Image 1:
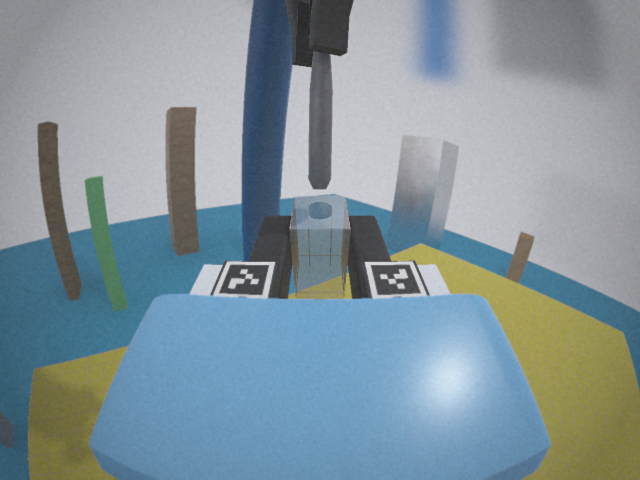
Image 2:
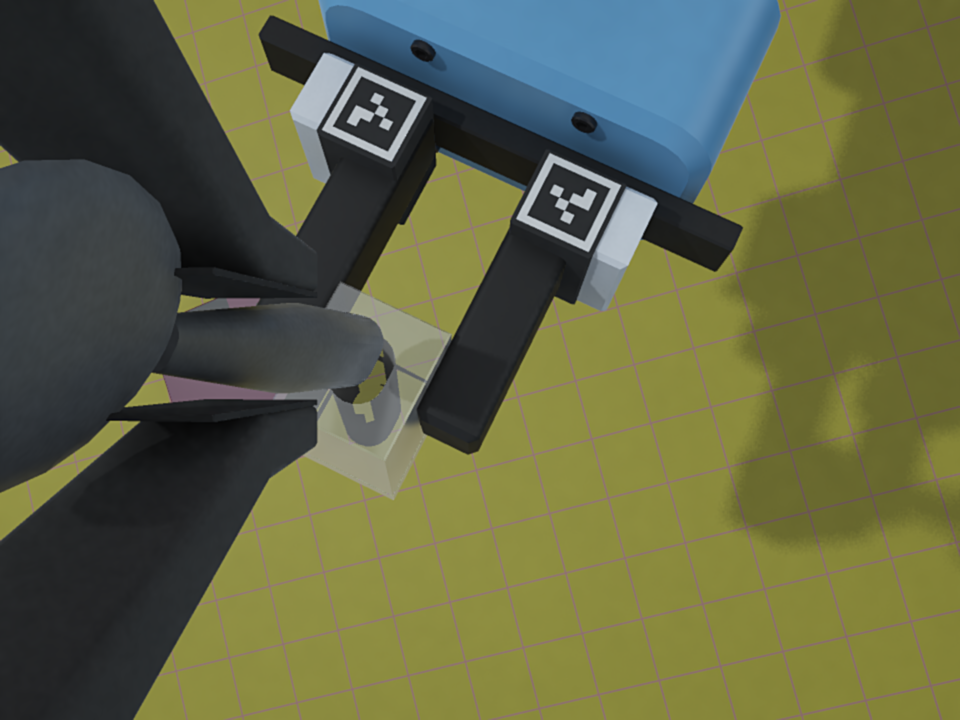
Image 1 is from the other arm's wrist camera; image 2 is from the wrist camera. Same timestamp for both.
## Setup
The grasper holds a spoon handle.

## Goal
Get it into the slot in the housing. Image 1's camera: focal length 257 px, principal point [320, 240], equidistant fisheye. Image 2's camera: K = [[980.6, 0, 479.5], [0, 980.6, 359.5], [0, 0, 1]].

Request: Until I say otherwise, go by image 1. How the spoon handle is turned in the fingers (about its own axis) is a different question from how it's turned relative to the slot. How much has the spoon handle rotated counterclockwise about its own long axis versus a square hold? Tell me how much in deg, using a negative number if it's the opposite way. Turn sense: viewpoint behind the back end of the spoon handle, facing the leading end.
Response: -27

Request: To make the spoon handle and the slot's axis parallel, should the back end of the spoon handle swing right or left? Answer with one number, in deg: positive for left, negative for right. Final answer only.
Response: +1

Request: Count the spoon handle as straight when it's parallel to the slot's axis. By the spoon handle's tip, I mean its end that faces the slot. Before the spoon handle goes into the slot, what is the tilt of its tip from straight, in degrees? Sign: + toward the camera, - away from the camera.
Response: +20°

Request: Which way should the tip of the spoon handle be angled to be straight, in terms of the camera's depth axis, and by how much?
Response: Away from the camera, 20°
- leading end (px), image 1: [319, 188]
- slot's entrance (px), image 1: [320, 210]
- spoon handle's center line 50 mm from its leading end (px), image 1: [321, 67]
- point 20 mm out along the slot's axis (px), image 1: [320, 165]
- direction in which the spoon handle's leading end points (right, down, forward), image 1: [-0.02, 0.95, 0.31]
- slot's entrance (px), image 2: [361, 368]
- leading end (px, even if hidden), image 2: [358, 351]
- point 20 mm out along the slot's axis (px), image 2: [353, 332]
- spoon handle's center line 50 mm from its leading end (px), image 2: [260, 347]
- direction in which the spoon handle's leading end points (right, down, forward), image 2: [0.12, 0.00, 0.99]
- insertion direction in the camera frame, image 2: [-0.05, 0.30, 0.95]
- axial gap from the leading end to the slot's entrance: 10 mm
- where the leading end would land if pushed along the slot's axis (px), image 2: [362, 368]
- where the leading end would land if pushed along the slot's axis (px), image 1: [319, 210]
